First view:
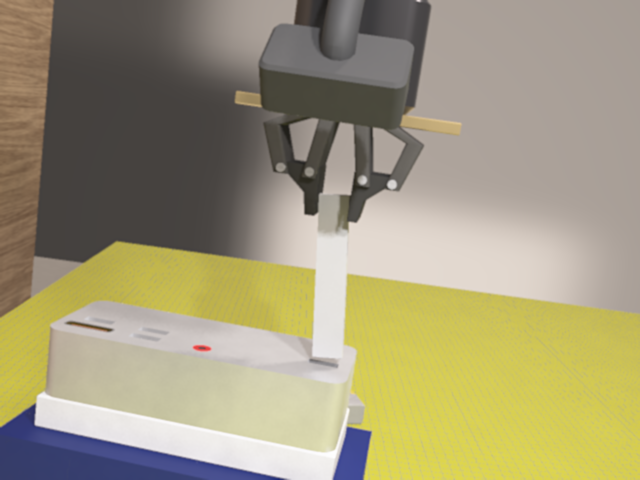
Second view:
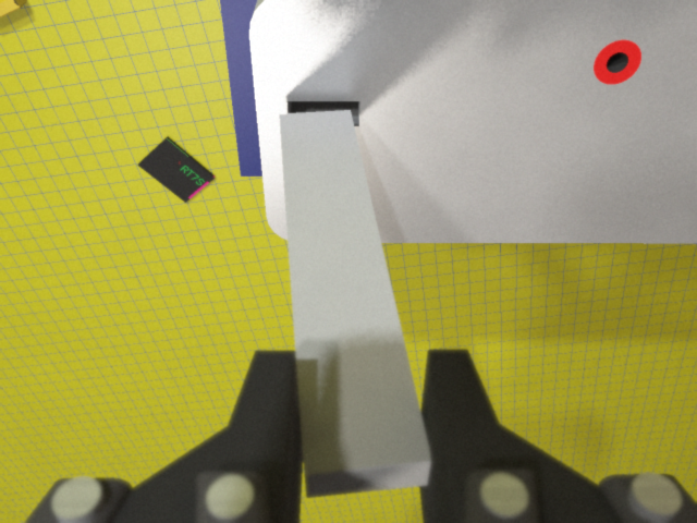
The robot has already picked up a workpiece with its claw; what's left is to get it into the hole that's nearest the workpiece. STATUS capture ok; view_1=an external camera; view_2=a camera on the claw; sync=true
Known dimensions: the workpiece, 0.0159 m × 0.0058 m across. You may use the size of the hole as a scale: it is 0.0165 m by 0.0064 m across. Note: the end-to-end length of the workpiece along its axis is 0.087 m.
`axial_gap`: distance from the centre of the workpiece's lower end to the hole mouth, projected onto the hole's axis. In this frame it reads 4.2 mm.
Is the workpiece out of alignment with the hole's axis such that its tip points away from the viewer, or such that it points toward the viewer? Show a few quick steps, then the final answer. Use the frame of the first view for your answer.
If it were straight, the workpiece would be seen about 71° from end-on
It's seen about 74° from end-on
Its back end leans 74 - 71 = 3° away from the viewer, so its tip points toward the viewer
Final answer: toward
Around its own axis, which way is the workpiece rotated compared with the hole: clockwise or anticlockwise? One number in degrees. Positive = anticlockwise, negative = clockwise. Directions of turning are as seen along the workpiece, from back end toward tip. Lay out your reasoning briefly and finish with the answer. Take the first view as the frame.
Across its tip, its midline runs from (313, 355) to (342, 357)
Matched to the hole, that would run from (313, 355) to (342, 357)
So it's rolled about 0°
Final answer: 0
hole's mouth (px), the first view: (323, 363)
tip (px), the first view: (327, 356)
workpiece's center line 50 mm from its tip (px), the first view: (331, 264)
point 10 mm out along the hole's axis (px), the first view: (325, 345)
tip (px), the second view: (315, 123)
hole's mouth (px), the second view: (323, 114)
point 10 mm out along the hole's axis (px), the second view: (322, 135)
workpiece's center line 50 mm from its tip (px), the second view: (338, 276)
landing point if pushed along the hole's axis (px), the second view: (315, 114)
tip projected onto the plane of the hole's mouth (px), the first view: (326, 363)
